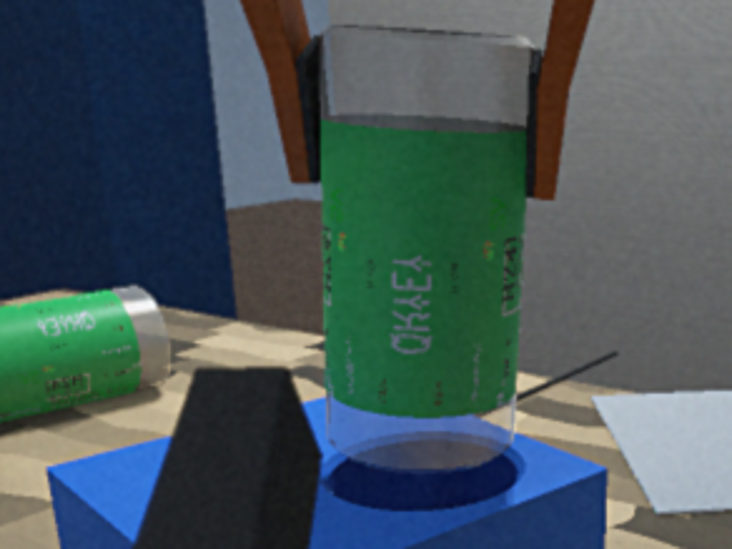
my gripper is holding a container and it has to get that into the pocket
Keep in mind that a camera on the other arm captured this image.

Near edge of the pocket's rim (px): x=425, y=507
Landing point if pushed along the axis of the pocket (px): x=422, y=467
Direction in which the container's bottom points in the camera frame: [-0.06, 0.94, 0.34]
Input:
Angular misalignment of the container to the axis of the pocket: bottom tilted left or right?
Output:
Left
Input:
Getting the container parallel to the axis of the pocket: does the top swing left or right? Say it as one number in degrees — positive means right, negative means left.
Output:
-3
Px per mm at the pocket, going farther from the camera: 1.5
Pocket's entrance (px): x=423, y=467
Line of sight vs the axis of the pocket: 67 degrees
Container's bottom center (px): x=421, y=439
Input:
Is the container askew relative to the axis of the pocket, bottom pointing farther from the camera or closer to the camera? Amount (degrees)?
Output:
Farther, 1 degree
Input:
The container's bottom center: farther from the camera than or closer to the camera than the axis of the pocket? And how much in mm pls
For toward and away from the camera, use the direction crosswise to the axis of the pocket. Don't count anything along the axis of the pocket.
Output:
Closer, 0.2 mm
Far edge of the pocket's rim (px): x=422, y=433
